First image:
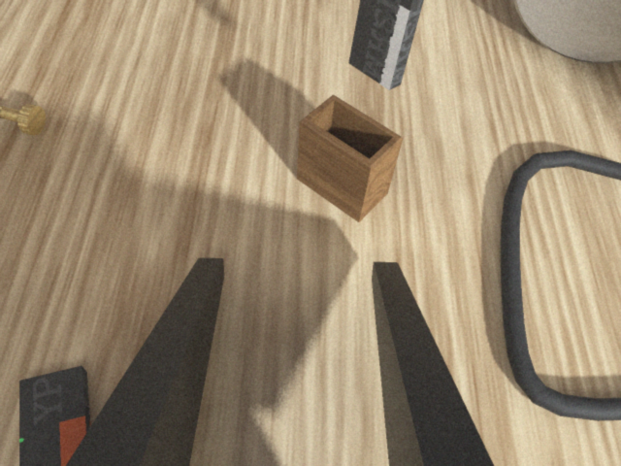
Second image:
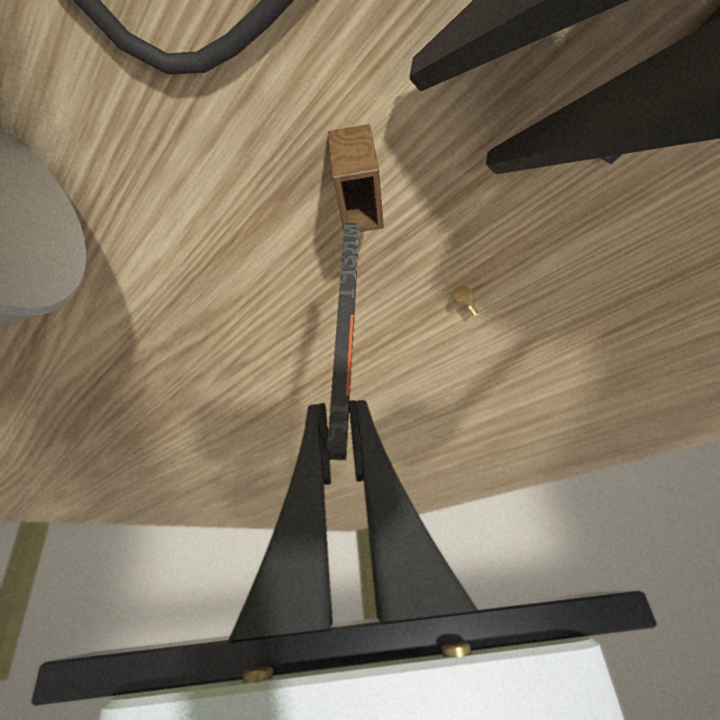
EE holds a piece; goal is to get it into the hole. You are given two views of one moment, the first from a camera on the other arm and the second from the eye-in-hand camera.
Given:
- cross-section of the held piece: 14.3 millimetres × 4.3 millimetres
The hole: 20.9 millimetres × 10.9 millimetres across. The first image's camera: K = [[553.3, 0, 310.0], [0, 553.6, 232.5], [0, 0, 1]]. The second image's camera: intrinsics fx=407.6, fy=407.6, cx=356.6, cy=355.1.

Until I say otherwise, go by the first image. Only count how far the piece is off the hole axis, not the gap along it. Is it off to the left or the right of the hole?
right
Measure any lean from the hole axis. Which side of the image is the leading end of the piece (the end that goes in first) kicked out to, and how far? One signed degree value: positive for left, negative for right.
2.2°
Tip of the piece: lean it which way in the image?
Right
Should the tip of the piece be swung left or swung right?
It should be swung right.
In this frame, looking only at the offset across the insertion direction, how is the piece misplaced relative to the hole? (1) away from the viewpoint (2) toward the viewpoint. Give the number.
1
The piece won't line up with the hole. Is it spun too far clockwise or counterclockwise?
It's spun 7.5° too far clockwise.
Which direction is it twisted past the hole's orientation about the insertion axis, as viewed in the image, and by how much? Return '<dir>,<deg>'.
clockwise,7.5
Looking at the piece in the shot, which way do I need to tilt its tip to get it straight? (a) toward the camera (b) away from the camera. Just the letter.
b
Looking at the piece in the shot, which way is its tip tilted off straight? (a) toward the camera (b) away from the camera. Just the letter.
a
